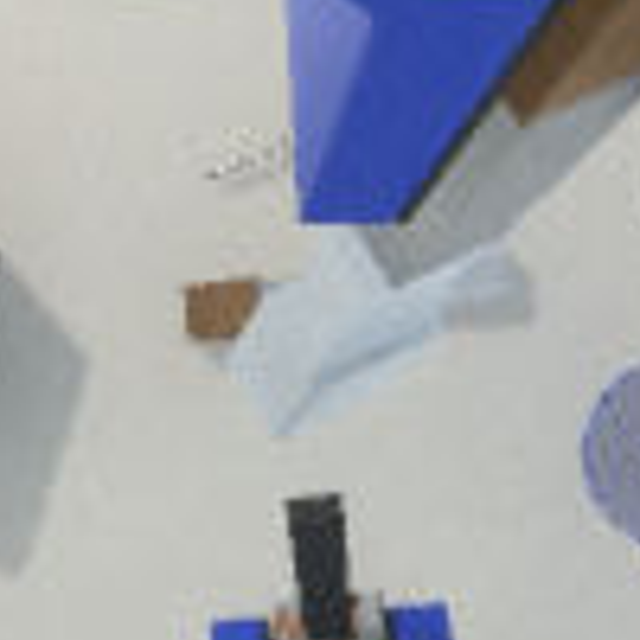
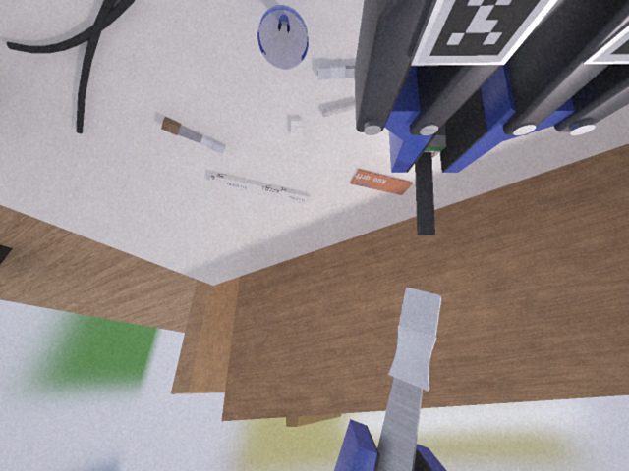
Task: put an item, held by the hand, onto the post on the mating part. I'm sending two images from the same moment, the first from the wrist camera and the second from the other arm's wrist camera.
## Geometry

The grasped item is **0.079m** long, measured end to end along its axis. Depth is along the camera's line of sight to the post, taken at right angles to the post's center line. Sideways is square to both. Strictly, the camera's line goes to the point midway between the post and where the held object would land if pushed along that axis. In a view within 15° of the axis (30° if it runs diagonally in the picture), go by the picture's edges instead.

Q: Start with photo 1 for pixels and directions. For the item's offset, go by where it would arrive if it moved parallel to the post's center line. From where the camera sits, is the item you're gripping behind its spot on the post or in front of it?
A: Behind
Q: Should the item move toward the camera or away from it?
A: toward
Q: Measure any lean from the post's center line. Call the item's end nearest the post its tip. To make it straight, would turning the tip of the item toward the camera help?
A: Yes
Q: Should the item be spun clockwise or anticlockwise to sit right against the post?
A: clockwise
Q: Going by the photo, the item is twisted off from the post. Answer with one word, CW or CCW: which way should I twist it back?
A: CW
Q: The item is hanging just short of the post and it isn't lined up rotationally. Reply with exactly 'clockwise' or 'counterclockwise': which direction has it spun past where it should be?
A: counterclockwise
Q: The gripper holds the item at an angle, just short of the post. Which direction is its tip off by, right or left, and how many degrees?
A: Left, 17 degrees
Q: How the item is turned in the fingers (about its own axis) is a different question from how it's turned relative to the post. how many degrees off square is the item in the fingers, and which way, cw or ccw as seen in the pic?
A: 27° ccw
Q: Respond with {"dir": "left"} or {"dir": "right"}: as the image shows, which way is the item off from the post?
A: {"dir": "right"}
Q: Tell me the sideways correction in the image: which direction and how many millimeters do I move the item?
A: Left, 0.7 mm
